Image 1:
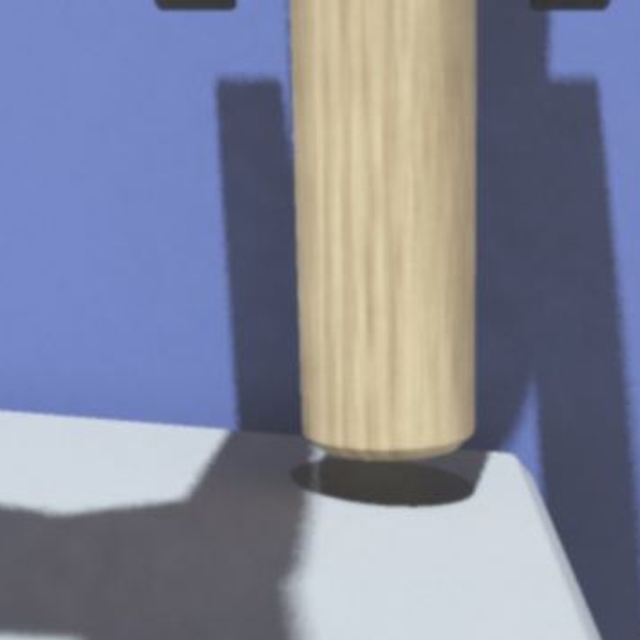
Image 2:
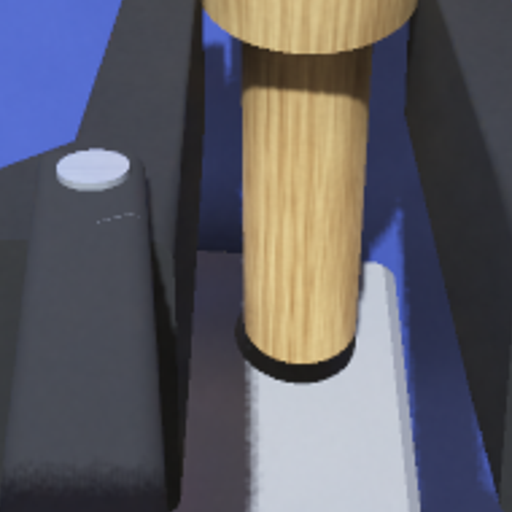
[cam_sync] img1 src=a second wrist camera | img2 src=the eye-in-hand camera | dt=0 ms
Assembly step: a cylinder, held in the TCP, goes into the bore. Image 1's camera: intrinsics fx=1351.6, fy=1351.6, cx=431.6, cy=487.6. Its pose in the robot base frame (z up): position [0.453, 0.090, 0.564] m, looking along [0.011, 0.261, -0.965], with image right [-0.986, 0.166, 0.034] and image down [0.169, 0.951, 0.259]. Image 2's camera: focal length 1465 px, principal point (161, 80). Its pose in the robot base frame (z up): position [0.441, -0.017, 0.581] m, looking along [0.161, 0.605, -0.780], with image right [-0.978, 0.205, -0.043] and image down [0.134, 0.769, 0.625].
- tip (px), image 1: (388, 442)
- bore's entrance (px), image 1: (383, 481)
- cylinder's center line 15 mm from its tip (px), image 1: (386, 243)
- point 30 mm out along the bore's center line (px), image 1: (418, 80)
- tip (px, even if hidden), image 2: (299, 326)
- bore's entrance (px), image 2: (295, 336)
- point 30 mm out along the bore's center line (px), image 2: (326, 147)
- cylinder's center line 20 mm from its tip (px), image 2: (302, 202)
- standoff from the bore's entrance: 3.4 mm
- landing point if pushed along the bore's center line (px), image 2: (296, 345)
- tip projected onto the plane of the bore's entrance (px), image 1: (384, 486)
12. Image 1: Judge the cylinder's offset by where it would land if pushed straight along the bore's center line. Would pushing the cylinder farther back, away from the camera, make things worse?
No
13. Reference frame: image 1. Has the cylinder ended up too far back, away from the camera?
No
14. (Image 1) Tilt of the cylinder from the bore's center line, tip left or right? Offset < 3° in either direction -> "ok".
right
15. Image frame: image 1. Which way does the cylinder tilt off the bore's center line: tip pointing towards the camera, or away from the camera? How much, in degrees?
1° away
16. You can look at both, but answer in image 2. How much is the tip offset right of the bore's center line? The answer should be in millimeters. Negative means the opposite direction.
0.4
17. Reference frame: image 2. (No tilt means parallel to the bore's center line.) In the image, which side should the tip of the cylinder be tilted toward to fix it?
Left
